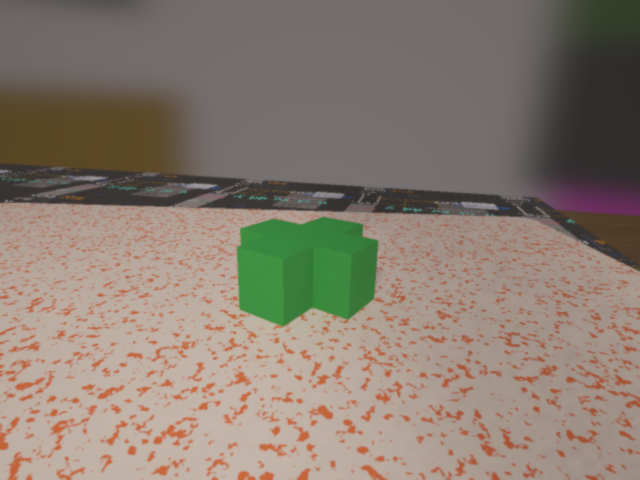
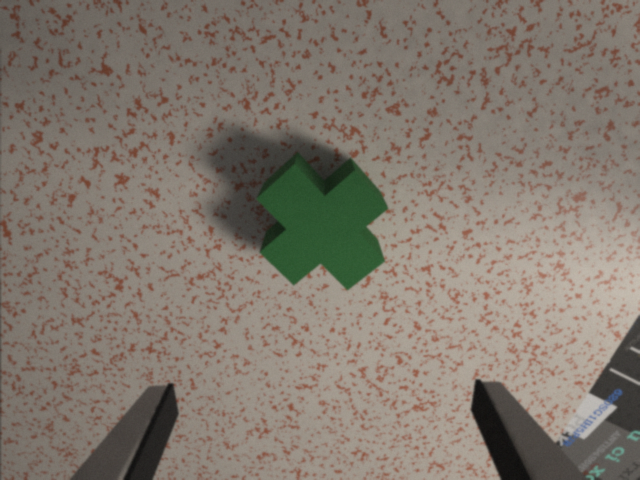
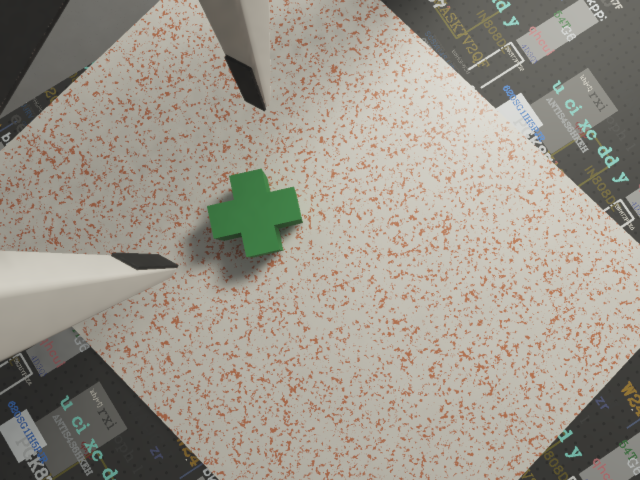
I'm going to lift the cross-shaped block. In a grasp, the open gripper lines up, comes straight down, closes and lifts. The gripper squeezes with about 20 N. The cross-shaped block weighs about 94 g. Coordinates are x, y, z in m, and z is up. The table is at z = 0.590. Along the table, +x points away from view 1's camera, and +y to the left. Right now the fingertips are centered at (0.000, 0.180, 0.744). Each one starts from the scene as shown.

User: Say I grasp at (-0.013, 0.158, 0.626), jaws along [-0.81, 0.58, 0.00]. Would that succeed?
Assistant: No

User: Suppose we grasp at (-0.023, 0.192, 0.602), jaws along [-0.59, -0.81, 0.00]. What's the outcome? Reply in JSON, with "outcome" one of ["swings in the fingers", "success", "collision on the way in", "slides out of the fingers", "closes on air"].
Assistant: {"outcome": "success"}

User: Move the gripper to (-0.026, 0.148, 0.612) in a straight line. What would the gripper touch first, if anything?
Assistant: The cross-shaped block

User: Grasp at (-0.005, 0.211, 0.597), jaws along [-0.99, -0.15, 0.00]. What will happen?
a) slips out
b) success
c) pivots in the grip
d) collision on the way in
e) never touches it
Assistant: a

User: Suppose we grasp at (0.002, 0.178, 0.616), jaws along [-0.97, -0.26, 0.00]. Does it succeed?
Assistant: Yes.

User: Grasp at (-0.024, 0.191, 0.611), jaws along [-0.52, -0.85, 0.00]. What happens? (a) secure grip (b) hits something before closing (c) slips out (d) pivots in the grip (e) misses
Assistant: a

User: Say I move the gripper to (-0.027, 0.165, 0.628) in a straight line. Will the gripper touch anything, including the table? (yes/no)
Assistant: no

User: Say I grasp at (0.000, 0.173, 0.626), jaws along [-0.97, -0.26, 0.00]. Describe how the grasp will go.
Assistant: The fingers miss it, and close on air.

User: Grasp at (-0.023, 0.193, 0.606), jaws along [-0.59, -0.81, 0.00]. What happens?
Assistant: It's held firmly, and lifts cleanly.

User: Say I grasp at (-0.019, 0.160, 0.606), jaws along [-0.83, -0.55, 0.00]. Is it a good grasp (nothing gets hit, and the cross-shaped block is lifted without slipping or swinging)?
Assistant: No.

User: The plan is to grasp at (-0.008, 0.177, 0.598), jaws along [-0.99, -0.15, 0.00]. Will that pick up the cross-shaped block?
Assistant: Yes.

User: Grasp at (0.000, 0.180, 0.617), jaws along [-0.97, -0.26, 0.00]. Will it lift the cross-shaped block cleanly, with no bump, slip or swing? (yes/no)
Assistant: yes

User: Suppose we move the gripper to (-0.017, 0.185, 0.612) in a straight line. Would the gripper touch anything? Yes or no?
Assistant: Yes
